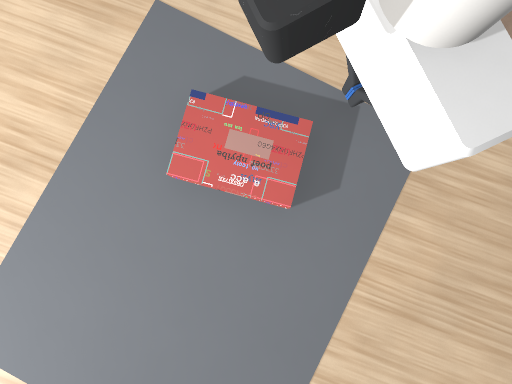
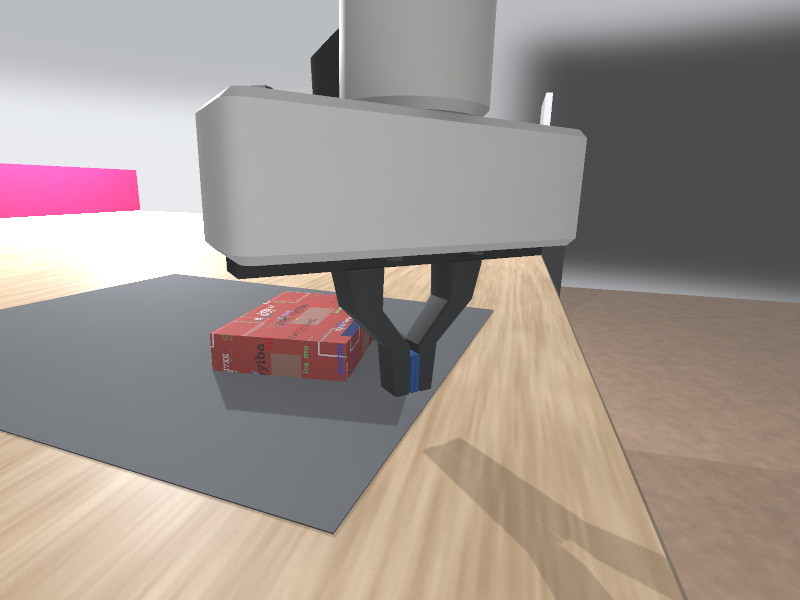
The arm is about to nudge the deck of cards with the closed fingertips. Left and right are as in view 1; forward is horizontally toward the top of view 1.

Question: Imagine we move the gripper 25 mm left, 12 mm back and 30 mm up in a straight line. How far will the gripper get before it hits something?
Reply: All the way
